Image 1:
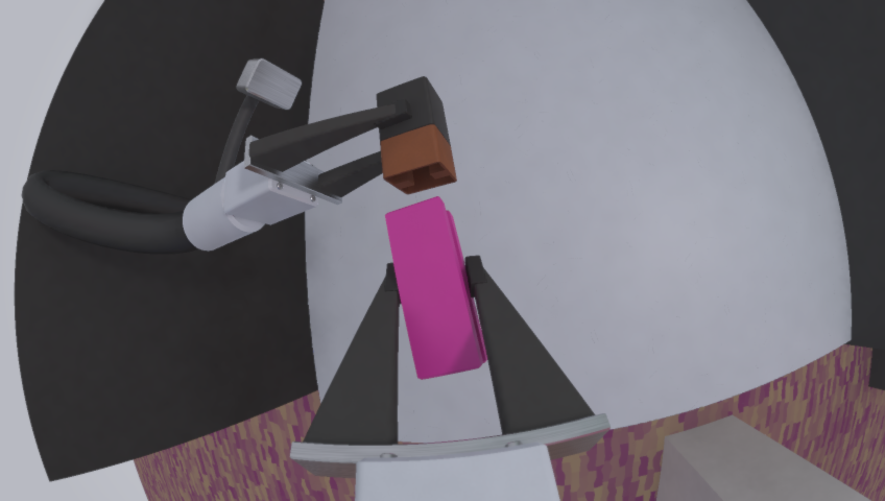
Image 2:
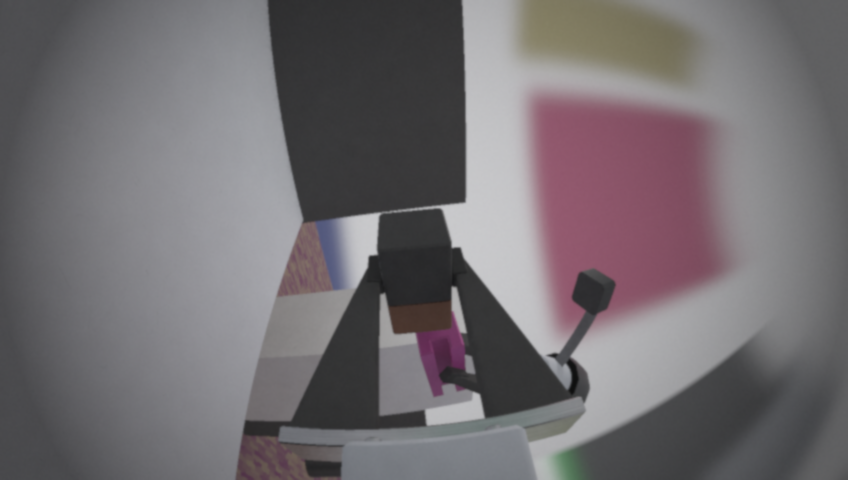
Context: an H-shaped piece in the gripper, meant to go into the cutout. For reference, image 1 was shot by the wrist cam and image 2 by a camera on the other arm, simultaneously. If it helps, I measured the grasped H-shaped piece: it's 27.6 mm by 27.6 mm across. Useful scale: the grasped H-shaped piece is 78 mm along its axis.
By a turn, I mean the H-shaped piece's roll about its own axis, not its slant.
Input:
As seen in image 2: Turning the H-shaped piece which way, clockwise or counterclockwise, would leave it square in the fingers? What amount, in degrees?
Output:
counterclockwise, 15°
